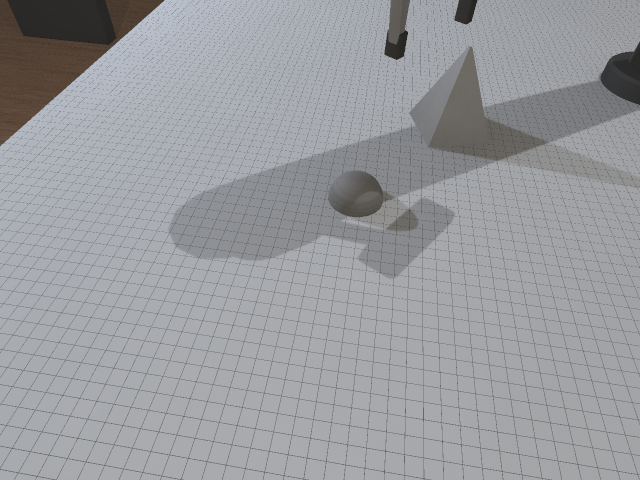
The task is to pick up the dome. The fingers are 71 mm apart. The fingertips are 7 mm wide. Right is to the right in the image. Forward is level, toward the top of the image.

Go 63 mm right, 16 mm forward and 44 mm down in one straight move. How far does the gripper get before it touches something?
All the way
